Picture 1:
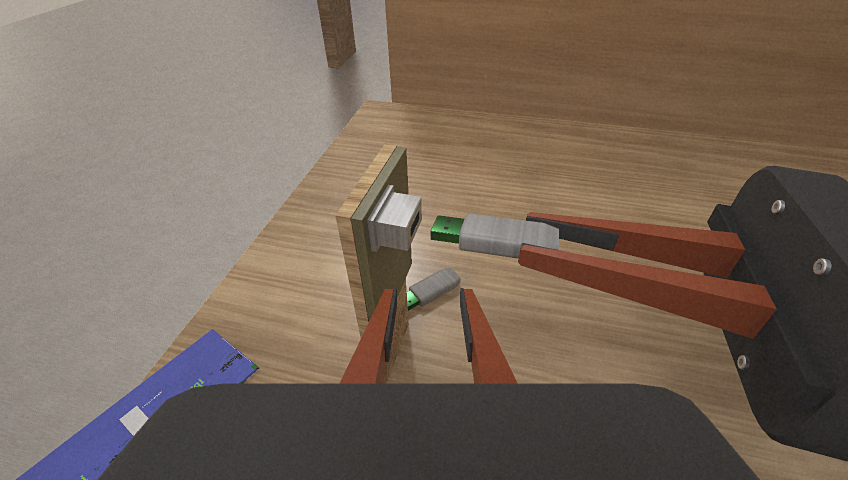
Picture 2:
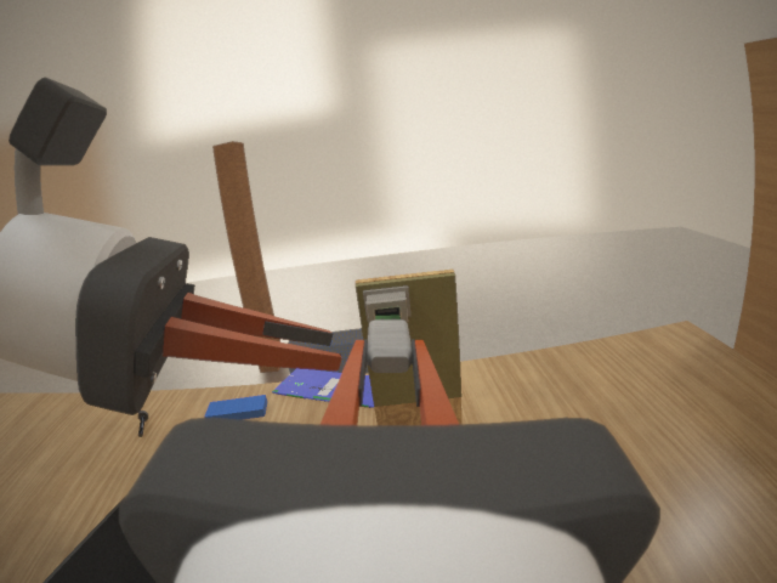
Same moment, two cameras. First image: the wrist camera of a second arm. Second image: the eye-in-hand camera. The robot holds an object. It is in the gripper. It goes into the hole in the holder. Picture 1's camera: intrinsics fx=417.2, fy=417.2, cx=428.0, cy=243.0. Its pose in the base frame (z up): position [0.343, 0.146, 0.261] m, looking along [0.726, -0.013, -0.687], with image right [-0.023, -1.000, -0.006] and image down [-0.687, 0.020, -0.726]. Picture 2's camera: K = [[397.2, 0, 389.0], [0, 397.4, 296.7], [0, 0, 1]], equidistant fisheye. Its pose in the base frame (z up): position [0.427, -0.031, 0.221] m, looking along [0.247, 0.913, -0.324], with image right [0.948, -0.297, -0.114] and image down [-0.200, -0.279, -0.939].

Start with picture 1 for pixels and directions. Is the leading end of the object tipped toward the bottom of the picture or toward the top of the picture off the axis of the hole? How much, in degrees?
2.3° down
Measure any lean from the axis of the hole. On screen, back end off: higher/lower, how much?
Higher, 2.3°
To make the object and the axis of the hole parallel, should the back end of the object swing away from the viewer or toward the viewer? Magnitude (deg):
0.7° away
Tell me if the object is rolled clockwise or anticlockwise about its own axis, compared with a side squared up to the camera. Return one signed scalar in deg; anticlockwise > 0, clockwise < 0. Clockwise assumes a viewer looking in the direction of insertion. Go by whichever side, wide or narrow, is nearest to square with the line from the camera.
35.1
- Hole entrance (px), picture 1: (415, 223)
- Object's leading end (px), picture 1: (433, 227)
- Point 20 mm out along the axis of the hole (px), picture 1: (462, 232)
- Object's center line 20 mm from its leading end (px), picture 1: (482, 233)
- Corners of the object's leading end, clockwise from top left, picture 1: (437, 214), (437, 223), (430, 240), (430, 230)
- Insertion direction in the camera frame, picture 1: [-0.96, -0.18, 0.20]
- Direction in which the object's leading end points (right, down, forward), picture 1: [-0.97, -0.14, 0.21]
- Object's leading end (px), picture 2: (387, 319)
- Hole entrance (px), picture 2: (387, 313)
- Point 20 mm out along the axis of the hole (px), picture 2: (387, 329)
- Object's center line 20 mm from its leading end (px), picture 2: (388, 335)
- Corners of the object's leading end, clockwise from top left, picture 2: (375, 315), (400, 315), (400, 323), (375, 324)
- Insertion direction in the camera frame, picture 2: [-0.01, -0.32, 0.95]
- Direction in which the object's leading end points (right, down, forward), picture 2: [-0.02, -0.29, 0.96]
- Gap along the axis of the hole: 8.0 mm
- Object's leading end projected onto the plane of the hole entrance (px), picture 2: (387, 313)
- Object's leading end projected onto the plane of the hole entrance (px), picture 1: (415, 223)
